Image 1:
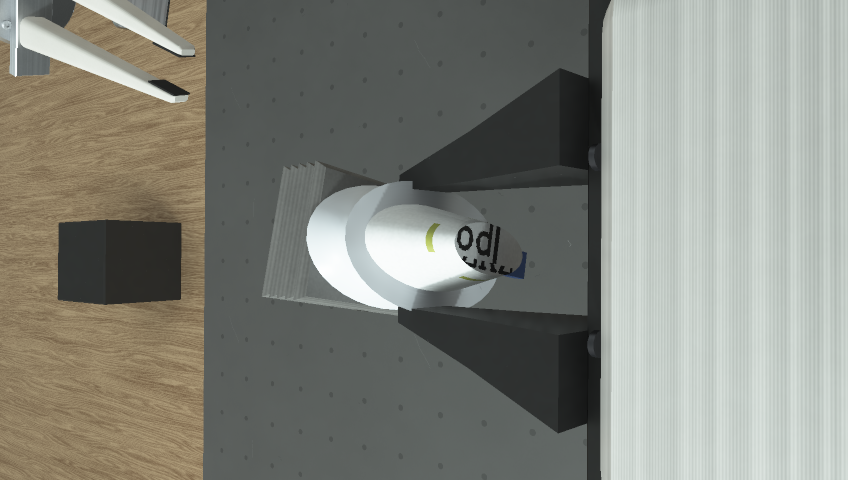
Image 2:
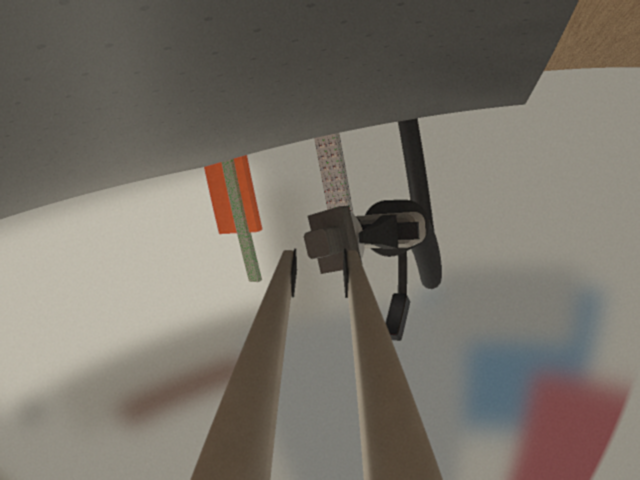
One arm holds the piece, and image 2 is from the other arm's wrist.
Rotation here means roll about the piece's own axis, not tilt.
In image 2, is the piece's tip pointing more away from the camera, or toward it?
toward

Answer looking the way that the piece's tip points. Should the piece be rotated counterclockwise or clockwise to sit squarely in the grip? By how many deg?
10° counterclockwise

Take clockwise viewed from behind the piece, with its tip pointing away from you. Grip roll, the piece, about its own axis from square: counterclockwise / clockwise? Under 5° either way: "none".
clockwise

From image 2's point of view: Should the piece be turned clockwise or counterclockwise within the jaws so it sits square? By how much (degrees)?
10° clockwise
